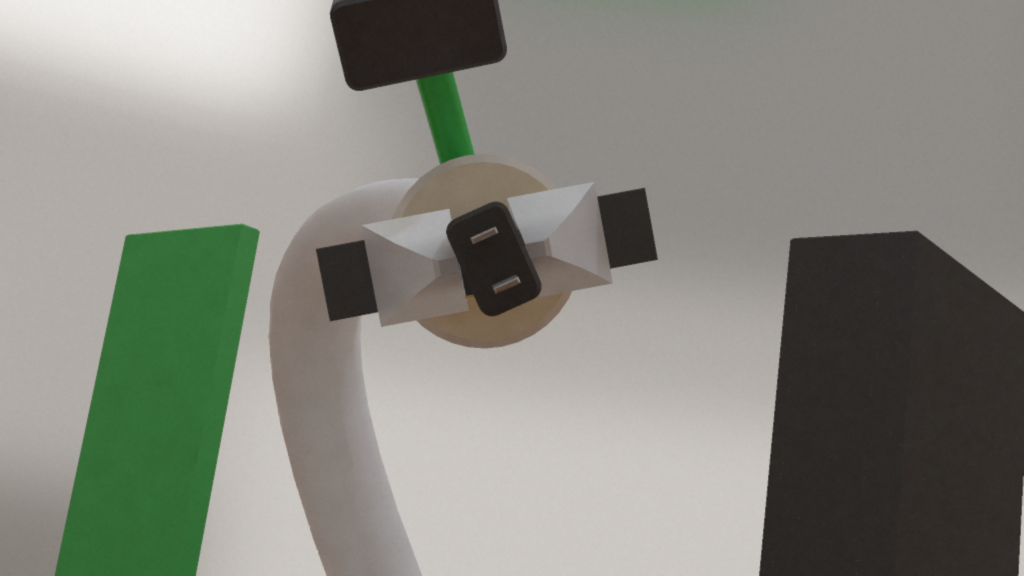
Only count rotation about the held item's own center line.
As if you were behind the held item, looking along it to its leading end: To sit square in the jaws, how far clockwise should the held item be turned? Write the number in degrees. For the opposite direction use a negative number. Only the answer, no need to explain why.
-14
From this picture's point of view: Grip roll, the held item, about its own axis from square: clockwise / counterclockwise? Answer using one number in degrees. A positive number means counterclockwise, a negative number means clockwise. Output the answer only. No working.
14
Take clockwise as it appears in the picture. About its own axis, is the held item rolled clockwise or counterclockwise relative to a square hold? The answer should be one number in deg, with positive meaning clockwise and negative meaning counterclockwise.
-14
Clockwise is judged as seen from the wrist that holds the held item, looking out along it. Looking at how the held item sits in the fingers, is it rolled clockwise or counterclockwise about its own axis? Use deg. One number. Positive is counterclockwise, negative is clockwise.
-14
